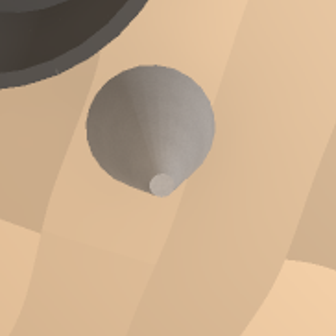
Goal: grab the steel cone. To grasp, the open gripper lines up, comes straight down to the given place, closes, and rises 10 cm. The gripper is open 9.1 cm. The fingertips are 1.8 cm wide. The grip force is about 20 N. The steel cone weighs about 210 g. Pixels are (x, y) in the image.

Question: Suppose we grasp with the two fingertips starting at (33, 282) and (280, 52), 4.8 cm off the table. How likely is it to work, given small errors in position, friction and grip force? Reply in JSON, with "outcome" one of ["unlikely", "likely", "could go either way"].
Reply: {"outcome": "likely"}
